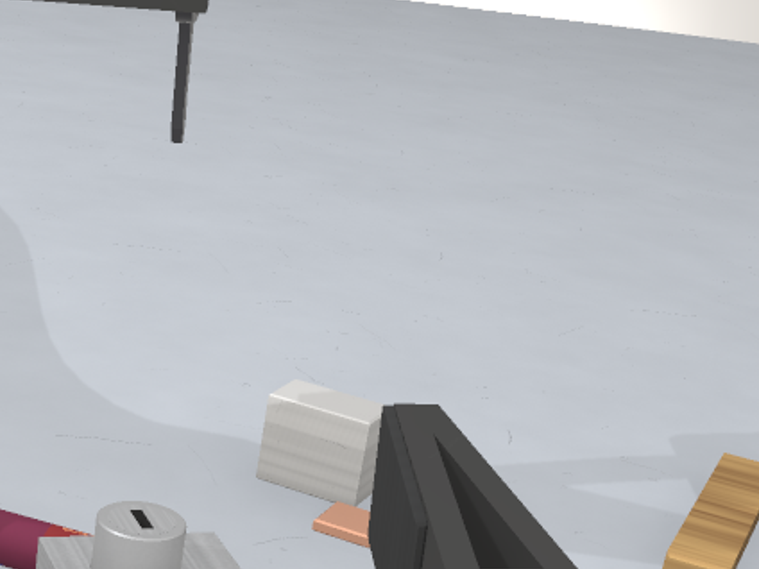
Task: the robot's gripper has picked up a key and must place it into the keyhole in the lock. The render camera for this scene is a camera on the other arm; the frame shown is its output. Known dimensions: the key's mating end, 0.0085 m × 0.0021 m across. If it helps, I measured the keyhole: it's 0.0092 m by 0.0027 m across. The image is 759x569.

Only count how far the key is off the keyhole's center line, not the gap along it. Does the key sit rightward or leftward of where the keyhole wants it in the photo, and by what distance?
Leftward, 2.2 mm

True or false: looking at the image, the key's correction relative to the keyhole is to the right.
True

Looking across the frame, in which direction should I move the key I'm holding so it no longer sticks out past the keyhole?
To the right.

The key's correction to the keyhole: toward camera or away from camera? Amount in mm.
Away from camera, 4.4 mm.

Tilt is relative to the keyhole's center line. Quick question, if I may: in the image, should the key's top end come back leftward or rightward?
It should come back 2° rightward.

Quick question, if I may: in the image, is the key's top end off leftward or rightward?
It is off 2° leftward.

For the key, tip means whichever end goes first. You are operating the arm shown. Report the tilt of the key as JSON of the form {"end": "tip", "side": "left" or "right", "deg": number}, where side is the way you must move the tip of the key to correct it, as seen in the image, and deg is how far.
{"end": "tip", "side": "left", "deg": 2}
